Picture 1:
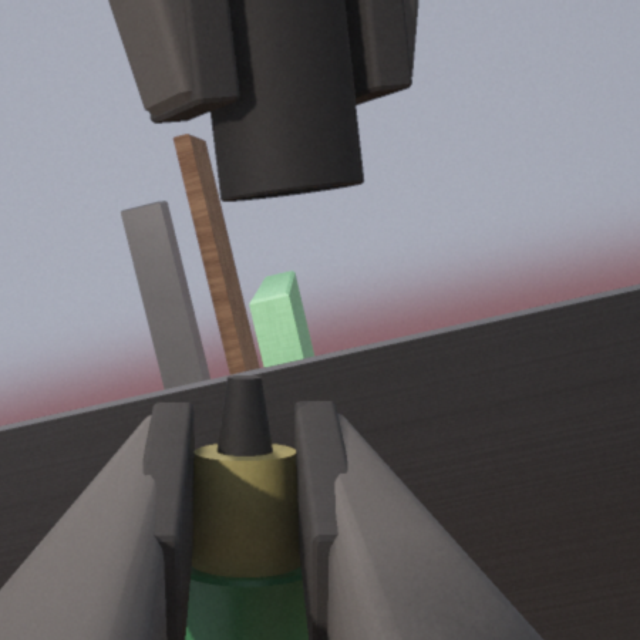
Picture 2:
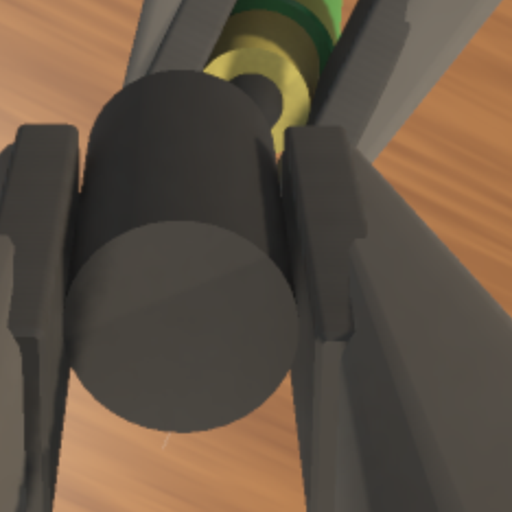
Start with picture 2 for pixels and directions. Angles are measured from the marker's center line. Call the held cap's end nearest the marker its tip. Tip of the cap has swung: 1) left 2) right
1

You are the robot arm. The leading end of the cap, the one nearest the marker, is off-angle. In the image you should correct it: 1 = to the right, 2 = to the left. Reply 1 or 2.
1

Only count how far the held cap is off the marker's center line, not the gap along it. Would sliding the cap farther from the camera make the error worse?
No

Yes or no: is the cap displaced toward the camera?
Yes

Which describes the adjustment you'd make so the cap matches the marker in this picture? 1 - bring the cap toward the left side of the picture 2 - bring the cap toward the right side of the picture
2

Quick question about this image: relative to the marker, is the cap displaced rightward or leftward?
It's displaced leftward.

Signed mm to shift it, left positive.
-6 mm
